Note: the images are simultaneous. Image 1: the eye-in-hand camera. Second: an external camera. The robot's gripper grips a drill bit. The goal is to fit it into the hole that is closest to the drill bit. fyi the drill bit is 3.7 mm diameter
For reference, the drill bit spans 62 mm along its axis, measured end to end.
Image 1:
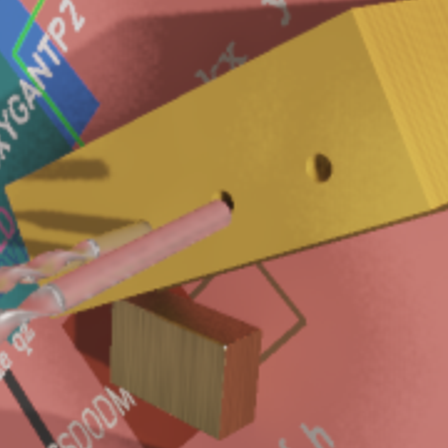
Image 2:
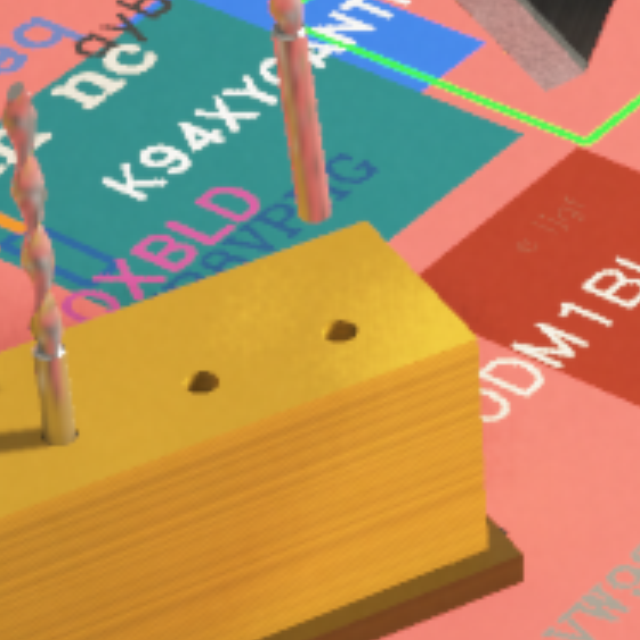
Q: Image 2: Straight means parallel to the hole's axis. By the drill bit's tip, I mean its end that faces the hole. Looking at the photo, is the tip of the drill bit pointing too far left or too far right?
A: It's pointing too far right.

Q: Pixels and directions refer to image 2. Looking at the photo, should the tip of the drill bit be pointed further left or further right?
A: It should be pointed further left.

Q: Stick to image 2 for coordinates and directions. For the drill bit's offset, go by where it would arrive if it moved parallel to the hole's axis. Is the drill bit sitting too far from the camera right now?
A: No

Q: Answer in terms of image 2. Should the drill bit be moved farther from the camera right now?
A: Yes

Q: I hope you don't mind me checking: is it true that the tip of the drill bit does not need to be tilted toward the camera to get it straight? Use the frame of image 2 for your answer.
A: No

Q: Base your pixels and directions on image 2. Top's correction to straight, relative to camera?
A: 8° away from the camera.

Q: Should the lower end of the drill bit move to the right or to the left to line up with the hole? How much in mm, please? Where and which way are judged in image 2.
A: Right, 2 mm

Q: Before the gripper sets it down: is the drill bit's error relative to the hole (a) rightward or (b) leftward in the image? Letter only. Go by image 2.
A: b
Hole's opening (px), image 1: (318, 168)
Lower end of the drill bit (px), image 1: (221, 212)
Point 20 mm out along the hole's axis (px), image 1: (226, 199)
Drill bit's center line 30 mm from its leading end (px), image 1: (38, 306)
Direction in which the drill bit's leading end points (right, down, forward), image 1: [0.78, -0.33, 0.52]
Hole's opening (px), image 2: (339, 331)
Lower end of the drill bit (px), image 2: (314, 214)
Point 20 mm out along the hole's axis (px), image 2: (329, 190)
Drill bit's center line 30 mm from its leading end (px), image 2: (286, 13)
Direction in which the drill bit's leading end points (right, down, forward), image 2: [0.08, 0.68, 0.73]
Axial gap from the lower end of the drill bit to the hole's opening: 19 mm
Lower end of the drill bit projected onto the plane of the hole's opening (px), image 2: (324, 344)
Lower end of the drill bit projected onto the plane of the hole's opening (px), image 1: (306, 182)
